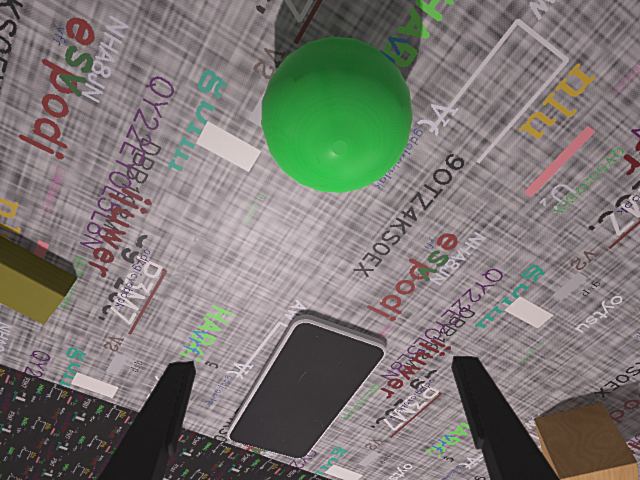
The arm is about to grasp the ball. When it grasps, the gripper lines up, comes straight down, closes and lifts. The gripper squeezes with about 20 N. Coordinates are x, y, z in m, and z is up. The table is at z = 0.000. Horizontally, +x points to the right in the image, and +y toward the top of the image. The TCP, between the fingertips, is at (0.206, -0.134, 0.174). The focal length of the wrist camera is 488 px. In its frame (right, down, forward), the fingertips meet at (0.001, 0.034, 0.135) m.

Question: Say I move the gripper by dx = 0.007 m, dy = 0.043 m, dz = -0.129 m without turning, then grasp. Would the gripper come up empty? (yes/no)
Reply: yes
